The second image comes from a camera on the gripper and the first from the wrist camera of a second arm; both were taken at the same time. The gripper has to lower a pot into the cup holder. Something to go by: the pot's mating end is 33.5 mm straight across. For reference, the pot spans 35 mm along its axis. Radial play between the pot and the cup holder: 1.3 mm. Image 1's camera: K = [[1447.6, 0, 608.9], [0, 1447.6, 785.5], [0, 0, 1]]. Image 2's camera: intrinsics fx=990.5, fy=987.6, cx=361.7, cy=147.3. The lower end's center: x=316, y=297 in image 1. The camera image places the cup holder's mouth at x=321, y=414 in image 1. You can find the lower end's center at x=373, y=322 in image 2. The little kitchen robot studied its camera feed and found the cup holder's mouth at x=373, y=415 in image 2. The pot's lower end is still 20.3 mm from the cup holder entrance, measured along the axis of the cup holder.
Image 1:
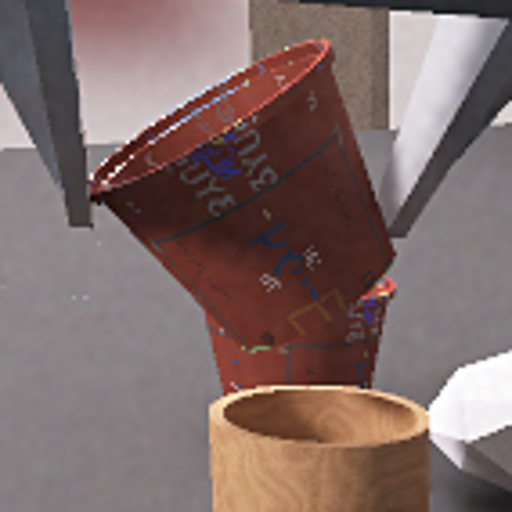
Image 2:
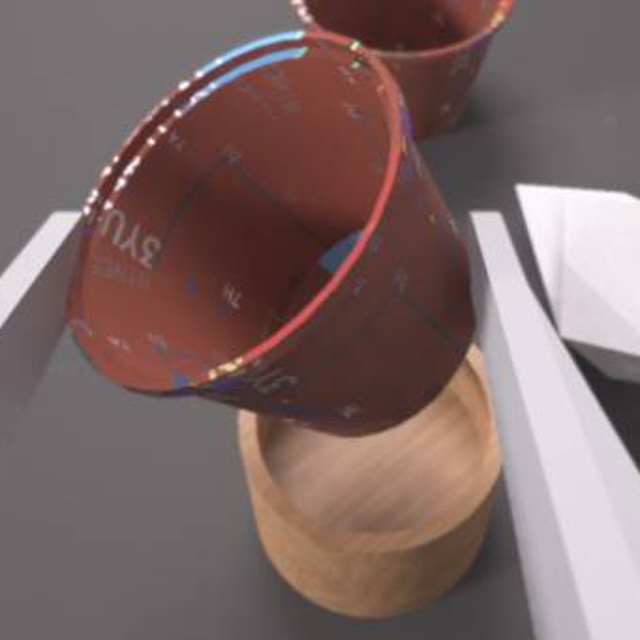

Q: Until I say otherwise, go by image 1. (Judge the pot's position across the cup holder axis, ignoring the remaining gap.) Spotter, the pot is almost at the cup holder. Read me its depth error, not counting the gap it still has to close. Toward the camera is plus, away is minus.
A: -4 mm

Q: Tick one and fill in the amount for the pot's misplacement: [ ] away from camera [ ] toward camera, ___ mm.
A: Away from camera, 4 mm

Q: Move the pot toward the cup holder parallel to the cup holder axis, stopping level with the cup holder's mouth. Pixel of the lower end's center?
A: x=318, y=407

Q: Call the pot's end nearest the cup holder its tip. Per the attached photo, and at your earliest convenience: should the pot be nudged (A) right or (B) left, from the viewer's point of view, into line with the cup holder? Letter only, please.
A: A

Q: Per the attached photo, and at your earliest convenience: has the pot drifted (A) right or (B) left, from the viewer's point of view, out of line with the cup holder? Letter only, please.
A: B

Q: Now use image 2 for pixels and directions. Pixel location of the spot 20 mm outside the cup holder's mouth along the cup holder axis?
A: x=374, y=350

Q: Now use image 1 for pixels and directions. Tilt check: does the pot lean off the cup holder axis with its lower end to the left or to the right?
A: right

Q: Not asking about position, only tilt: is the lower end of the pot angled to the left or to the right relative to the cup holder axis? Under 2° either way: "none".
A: right

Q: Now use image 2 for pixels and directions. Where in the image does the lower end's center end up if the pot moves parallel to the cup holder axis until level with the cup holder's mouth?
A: x=372, y=390

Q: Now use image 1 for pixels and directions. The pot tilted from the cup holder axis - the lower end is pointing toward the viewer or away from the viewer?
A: away

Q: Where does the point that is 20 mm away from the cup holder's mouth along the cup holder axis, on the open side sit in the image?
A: x=319, y=304

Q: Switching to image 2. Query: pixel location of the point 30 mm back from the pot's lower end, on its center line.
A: x=246, y=214
